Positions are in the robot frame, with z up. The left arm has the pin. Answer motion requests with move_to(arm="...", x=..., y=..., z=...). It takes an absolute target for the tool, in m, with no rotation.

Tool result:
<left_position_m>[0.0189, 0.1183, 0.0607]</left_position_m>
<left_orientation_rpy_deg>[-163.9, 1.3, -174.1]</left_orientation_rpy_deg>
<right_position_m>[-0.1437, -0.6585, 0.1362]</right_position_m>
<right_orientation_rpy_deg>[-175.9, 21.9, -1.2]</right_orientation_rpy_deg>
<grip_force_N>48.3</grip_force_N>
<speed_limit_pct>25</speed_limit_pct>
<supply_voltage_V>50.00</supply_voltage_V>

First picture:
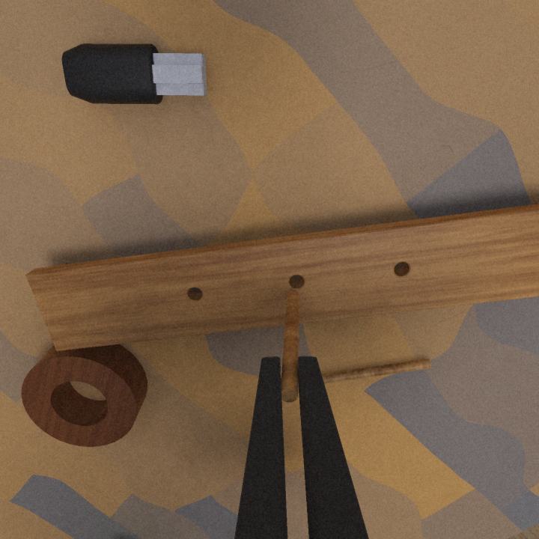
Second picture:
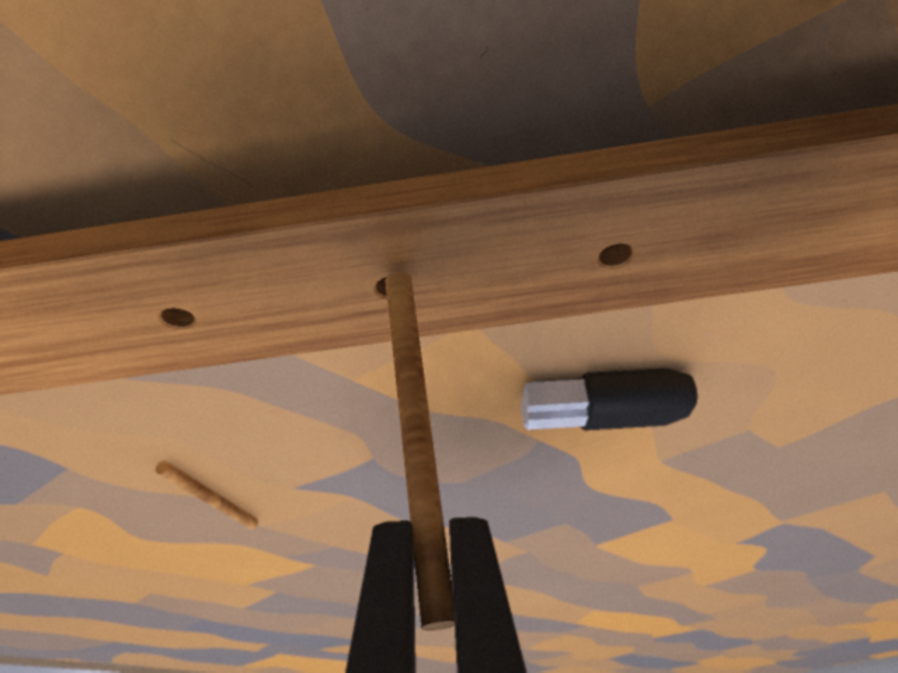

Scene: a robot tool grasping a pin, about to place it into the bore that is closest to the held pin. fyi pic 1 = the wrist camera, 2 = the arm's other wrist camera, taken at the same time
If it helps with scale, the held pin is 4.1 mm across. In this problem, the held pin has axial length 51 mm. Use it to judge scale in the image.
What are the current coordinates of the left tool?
[0.0189, 0.1183, 0.0607]

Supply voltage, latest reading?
50.00 V
